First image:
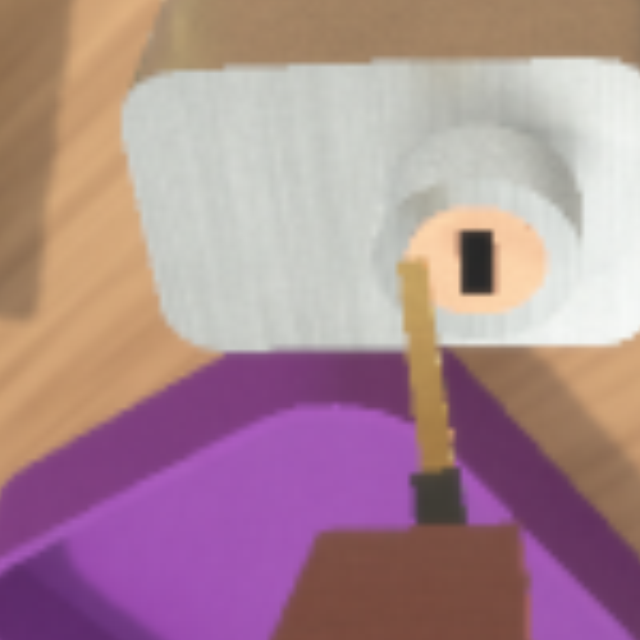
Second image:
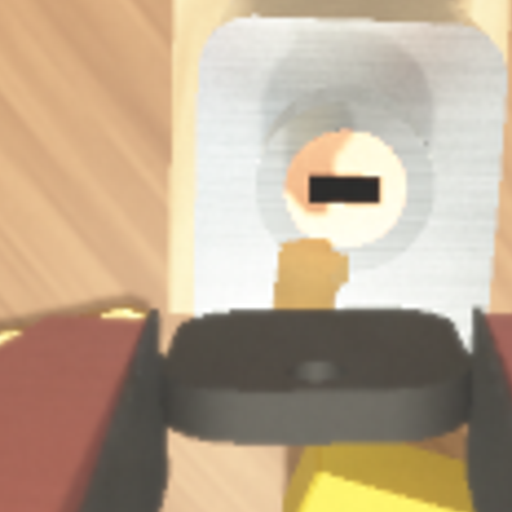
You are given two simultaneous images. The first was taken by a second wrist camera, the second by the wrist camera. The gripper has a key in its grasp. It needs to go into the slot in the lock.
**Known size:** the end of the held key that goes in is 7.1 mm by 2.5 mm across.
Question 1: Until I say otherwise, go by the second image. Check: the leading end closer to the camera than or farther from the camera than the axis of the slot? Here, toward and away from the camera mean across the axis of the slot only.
Farther

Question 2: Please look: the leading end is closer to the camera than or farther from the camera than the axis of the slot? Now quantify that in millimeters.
5.1 mm farther

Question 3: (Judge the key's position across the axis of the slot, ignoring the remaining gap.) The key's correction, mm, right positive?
3.4 mm

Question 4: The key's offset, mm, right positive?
-3.4 mm

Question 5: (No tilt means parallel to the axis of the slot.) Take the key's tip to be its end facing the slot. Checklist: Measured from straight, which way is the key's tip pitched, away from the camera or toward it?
The tip is pitched 8° away from the camera.
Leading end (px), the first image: (413, 268)
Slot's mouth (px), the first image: (477, 262)
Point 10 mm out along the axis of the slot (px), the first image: (472, 333)
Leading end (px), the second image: (315, 249)
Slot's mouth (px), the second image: (345, 189)
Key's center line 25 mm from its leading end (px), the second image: (315, 308)
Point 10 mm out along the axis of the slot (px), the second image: (347, 218)
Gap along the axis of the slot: 4.5 mm
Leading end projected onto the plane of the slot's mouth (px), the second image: (315, 235)
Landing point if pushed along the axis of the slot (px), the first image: (417, 237)
